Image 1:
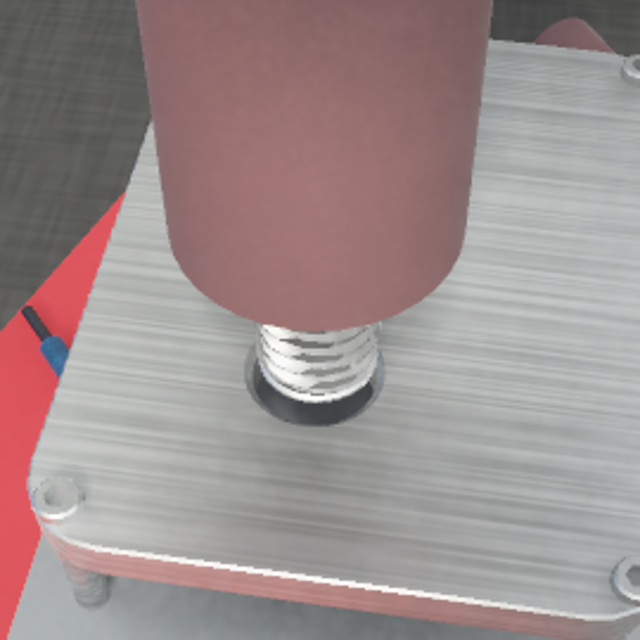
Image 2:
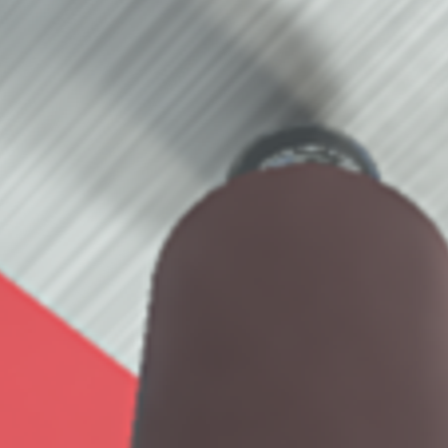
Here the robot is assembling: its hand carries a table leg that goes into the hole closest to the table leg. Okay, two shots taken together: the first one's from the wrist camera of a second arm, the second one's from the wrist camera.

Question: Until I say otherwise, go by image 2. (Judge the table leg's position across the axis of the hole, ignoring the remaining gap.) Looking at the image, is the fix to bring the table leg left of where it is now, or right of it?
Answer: The fix is to bring it left.
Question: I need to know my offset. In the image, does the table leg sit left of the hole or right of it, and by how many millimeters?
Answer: Right of it, 0.6 mm
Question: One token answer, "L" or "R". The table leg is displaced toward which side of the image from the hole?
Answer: R
